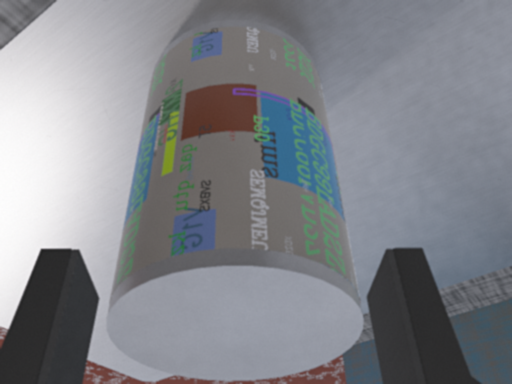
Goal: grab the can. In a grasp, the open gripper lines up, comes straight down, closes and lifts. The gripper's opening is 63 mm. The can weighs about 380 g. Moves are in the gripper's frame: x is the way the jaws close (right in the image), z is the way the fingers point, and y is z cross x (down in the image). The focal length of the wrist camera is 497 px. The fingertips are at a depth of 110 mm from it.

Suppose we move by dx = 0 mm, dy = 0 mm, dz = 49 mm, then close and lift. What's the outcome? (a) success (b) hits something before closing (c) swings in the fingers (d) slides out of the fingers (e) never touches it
d

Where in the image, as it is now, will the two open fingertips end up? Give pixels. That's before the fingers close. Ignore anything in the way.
(125, 125) and (345, 127)

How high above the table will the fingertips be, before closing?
66 mm

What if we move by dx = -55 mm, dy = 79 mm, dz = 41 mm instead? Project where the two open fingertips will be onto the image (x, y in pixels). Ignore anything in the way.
(10, 291) and (174, 291)

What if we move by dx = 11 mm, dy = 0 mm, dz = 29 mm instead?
(153, 177) and (394, 179)
